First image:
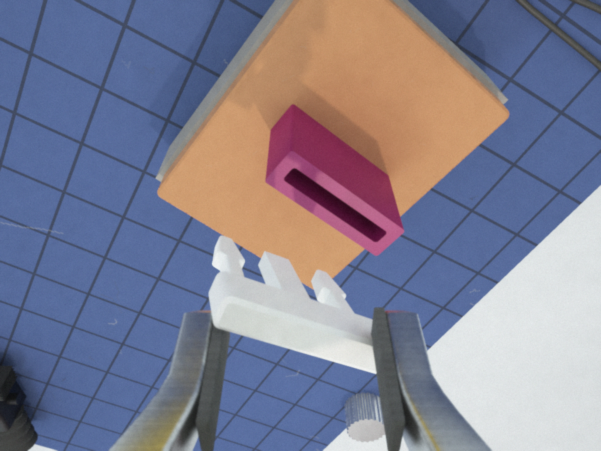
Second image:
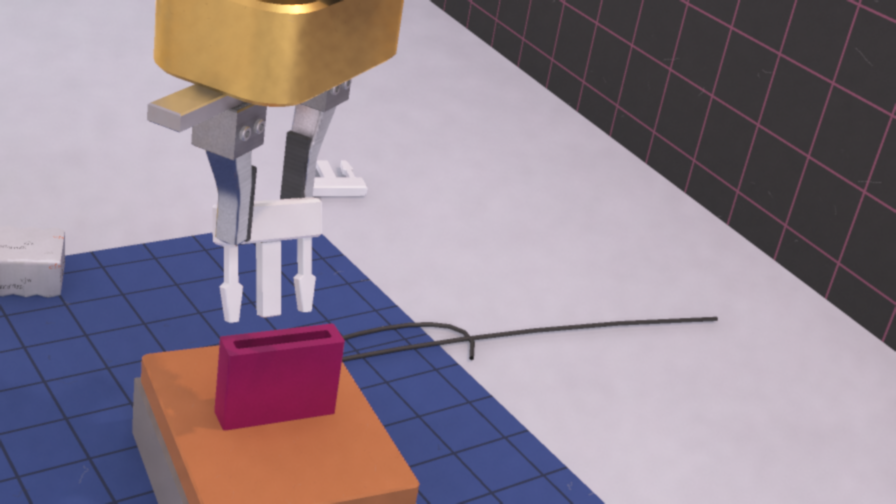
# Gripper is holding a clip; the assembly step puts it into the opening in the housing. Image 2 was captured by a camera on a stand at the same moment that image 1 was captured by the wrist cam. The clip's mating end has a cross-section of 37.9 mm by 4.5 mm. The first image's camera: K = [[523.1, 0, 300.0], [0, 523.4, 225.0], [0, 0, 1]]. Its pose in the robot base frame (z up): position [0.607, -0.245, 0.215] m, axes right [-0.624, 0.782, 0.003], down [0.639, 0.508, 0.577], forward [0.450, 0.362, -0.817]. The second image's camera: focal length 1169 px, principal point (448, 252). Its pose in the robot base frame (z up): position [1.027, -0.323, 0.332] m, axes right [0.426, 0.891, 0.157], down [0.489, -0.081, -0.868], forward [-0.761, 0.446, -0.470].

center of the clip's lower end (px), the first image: (273, 261)
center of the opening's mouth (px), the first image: (337, 207)
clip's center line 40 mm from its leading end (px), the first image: (308, 335)
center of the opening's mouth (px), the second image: (283, 339)
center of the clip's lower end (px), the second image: (269, 315)
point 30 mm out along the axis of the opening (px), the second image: (290, 273)
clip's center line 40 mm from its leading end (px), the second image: (268, 207)
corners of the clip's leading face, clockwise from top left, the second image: (224, 320), (305, 308), (312, 311), (230, 322)
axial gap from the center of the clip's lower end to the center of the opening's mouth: 22 mm
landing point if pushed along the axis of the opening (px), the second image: (264, 365)
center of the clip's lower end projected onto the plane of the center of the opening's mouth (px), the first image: (275, 217)

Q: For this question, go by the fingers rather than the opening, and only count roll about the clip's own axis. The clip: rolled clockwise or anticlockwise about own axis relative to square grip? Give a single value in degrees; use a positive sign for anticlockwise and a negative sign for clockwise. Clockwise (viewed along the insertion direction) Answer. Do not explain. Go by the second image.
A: -25.7

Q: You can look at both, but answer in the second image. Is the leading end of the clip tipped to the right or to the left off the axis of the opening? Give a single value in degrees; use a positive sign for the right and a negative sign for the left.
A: +6.2

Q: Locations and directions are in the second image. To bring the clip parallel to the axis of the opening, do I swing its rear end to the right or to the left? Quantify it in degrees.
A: right, 6.2 degrees

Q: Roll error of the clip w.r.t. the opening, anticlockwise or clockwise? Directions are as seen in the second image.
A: anticlockwise

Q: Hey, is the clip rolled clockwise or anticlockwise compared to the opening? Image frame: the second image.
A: anticlockwise

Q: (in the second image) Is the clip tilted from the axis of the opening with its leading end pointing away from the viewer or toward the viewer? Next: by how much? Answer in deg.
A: toward, 19.4 degrees

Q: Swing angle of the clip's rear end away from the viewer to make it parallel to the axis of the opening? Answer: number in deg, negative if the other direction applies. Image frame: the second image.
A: -19.4

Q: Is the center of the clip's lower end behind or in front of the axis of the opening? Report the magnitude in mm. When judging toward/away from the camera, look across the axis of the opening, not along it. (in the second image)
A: in front, 19 mm

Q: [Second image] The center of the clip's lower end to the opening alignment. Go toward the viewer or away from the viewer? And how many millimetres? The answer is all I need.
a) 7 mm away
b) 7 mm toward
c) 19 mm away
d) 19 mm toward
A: c
